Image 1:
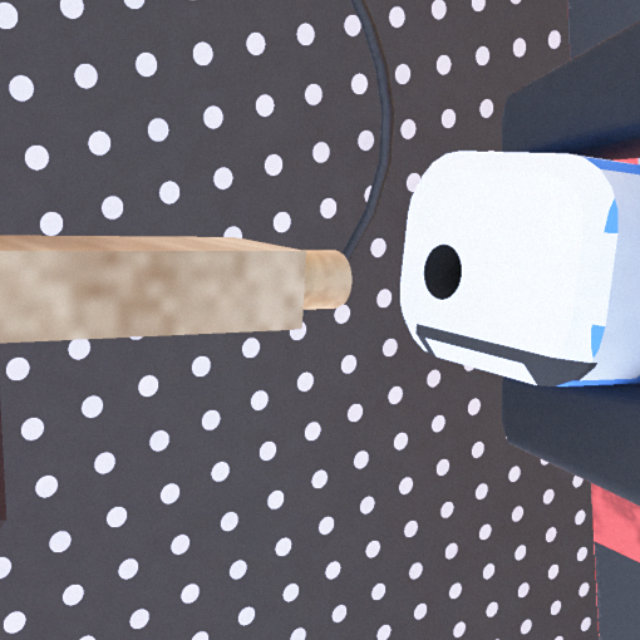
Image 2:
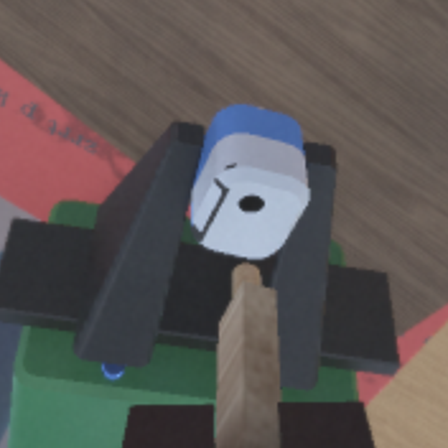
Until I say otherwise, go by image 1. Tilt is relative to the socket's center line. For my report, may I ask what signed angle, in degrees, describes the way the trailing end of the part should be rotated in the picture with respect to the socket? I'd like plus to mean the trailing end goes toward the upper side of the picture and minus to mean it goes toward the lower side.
+2.7°

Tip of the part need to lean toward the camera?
No

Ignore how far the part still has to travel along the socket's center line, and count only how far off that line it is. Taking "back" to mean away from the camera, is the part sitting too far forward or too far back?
too far forward

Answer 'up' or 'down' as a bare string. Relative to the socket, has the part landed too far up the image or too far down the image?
down

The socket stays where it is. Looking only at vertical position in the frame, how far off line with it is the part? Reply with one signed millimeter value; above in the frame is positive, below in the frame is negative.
-0.9 mm

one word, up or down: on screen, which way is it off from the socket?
down
